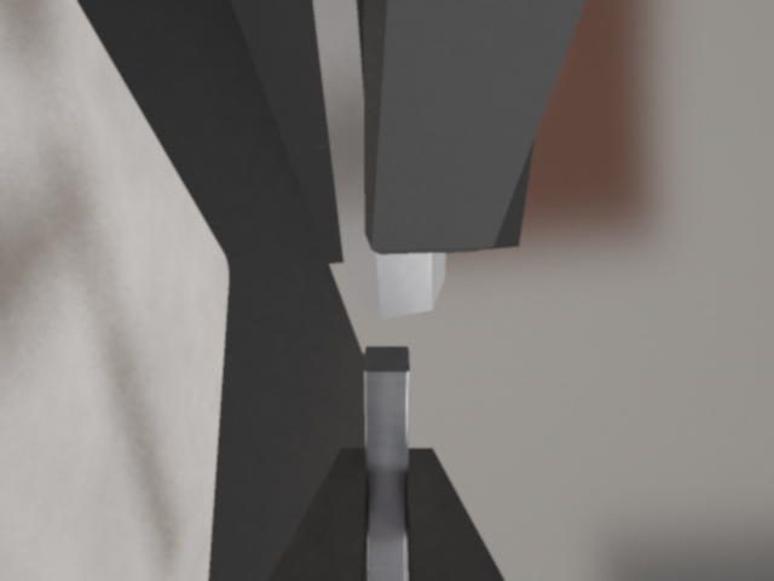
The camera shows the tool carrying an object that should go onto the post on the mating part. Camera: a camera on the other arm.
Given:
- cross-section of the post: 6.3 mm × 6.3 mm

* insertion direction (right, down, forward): [0.00, 0.87, 0.49]
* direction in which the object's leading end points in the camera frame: [0.05, 0.74, 0.67]
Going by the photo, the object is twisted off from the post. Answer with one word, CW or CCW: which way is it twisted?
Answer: CCW
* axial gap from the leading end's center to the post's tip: 11.6 mm
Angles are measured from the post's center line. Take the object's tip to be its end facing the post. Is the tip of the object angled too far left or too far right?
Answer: Too far right
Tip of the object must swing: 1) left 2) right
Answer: 1
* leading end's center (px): (396, 287)
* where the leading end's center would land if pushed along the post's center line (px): (396, 358)
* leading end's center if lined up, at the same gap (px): (387, 287)
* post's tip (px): (387, 358)
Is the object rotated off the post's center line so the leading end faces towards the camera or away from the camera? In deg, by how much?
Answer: away, 13°
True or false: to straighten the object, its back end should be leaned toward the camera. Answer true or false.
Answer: false
